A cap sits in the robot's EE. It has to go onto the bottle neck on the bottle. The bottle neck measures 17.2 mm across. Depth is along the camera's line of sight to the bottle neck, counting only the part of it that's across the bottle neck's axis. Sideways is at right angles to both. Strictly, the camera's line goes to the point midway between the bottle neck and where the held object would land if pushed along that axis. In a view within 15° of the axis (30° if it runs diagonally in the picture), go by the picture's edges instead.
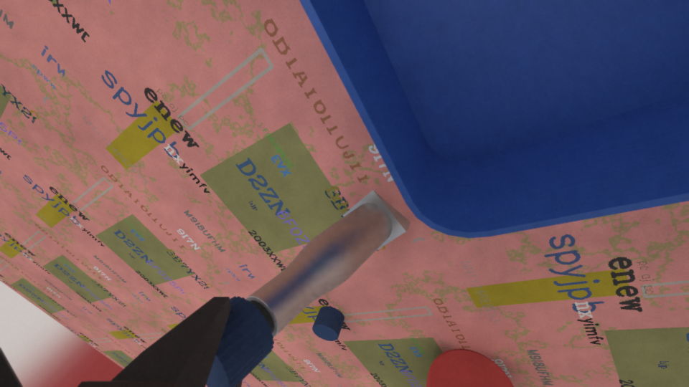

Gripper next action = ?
It's lined up and straight, so slide it straight on.
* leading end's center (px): (249, 325)
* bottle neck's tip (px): (260, 317)
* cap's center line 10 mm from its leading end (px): (225, 345)
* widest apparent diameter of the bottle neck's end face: 48 px
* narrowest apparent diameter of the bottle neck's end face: 24 px
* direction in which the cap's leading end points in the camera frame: [0.53, -0.31, 0.79]
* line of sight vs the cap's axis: 65 deg
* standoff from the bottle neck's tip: 4.7 mm
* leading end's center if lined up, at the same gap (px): (249, 326)
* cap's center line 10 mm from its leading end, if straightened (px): (225, 345)
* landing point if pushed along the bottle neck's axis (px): (260, 316)
